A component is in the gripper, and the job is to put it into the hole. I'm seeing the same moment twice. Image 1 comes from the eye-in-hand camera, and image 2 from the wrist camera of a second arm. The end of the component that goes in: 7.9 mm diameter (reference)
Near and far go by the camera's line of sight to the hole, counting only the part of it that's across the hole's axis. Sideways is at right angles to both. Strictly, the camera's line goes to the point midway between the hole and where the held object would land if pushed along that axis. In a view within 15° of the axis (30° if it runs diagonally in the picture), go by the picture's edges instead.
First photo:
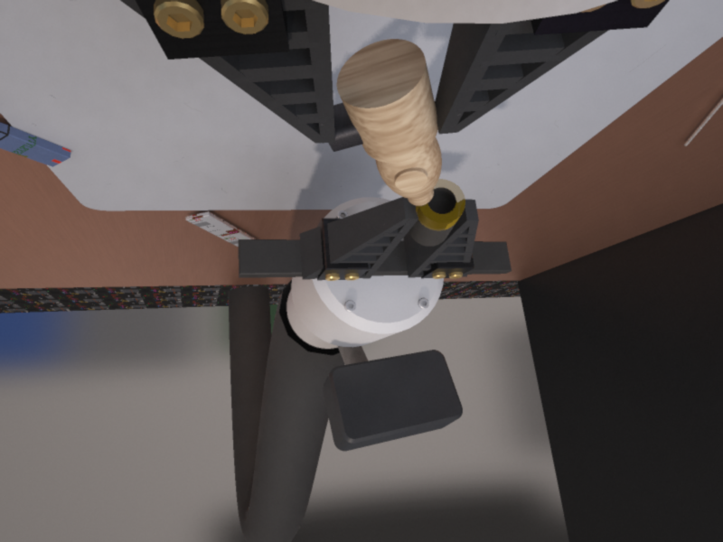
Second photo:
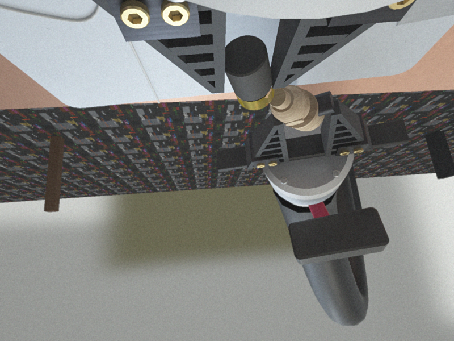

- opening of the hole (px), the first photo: x=441, y=200
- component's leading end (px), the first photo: x=420, y=194
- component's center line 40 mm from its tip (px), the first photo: x=386, y=93
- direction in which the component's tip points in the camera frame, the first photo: [0.30, 0.41, 0.86]
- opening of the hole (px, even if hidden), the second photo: x=255, y=92
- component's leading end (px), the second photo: x=276, y=97
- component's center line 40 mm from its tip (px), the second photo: x=303, y=112
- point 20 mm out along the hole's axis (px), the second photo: x=262, y=114
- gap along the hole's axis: 6 mm
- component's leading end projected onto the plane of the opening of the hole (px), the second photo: x=275, y=89
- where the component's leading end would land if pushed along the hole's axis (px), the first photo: x=417, y=203

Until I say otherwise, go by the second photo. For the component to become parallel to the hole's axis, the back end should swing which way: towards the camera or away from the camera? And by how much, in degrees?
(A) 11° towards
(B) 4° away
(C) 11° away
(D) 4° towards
A

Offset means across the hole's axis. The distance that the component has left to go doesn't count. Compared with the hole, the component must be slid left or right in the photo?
Left

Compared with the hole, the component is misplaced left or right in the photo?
Right

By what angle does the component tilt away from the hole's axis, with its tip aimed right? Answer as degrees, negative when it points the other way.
-19

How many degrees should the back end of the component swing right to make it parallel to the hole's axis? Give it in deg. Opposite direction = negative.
-19

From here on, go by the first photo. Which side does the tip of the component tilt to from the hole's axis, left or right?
right

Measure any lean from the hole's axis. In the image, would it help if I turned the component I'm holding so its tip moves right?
No
